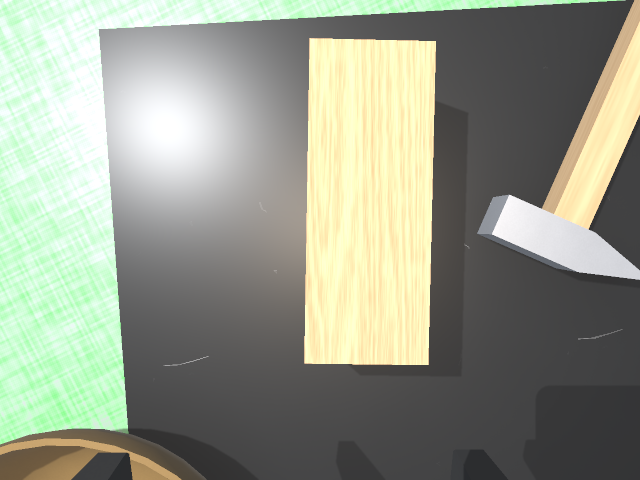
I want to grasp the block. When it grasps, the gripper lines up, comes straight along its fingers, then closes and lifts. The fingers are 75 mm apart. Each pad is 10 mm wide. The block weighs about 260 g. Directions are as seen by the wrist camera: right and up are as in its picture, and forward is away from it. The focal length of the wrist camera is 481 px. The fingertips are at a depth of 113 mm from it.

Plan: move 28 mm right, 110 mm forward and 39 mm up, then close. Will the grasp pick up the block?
Yes.

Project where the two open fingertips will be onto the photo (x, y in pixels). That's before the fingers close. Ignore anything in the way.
(285, 270) and (448, 270)

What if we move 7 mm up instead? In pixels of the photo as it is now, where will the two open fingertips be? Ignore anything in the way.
(131, 437) and (451, 434)

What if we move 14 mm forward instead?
(151, 441) and (437, 439)
